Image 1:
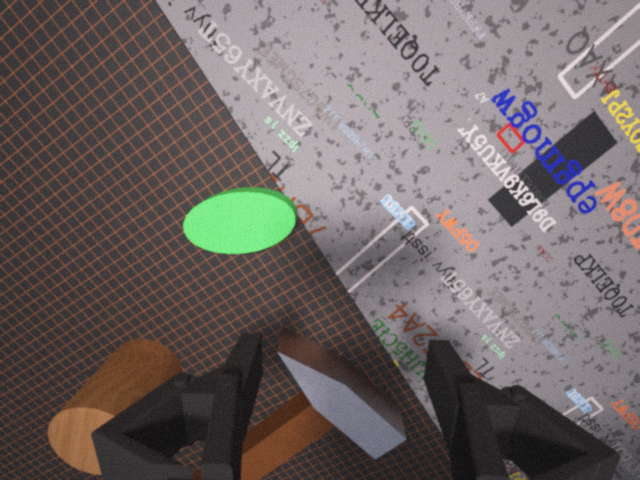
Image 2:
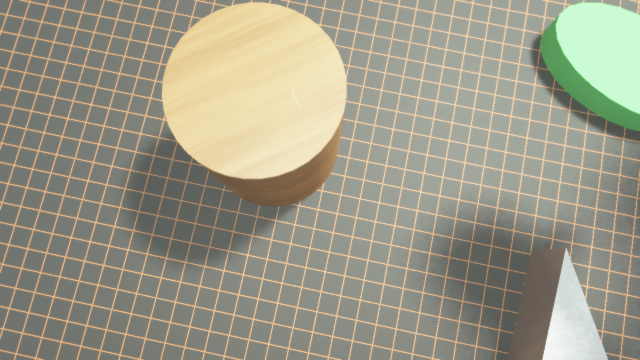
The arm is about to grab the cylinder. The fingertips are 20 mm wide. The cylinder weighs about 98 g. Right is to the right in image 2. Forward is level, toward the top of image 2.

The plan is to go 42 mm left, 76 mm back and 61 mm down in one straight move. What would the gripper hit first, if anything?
Nothing
